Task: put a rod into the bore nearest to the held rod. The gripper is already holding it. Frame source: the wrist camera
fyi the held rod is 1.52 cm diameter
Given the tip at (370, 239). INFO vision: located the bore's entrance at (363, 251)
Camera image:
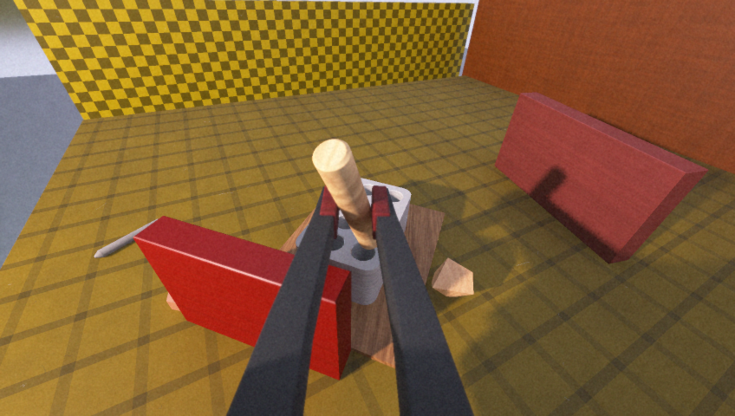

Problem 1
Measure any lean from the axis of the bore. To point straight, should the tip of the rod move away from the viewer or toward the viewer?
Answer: toward

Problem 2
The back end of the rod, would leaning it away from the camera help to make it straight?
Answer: Yes

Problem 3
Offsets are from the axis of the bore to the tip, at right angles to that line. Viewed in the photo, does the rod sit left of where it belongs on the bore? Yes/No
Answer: No

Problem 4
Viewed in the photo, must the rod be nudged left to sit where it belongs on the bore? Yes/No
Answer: Yes

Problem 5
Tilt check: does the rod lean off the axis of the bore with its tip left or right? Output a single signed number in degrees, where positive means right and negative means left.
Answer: 11

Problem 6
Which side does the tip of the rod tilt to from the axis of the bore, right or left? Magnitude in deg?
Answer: right, 11°

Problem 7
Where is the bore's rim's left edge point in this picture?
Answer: (351, 250)

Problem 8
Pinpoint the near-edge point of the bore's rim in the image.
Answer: (362, 260)

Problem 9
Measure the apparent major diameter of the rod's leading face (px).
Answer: 18 px

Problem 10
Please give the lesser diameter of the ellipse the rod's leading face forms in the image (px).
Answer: 17 px

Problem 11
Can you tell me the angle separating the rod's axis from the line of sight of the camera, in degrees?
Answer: 22°

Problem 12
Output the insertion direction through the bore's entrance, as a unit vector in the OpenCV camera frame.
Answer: [-0.04, 0.78, 0.62]

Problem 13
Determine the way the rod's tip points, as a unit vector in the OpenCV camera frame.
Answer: [0.17, 0.44, 0.88]

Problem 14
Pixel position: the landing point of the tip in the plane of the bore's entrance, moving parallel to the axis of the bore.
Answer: (369, 250)
